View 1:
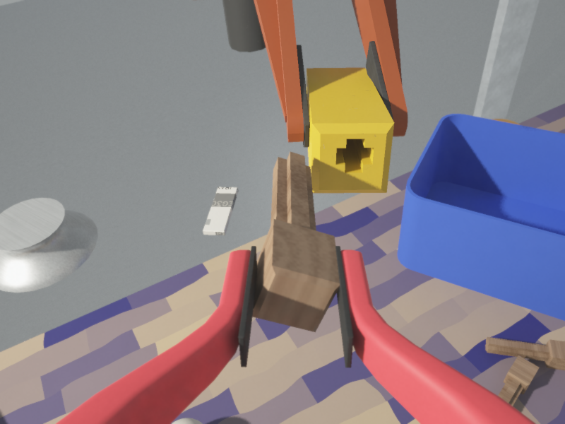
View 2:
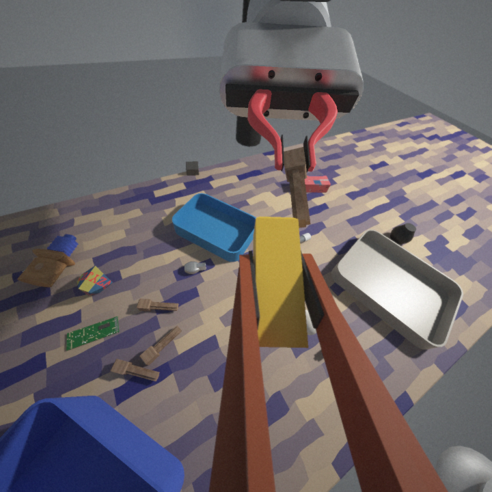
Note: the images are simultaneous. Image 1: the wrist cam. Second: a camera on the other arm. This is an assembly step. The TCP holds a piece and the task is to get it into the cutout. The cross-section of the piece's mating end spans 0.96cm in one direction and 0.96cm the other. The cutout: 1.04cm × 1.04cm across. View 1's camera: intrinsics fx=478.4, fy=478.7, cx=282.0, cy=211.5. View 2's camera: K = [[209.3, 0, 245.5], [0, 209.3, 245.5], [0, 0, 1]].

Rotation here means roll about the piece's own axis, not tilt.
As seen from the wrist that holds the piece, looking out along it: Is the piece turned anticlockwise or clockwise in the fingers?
Clockwise

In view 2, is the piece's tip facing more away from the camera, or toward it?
Toward
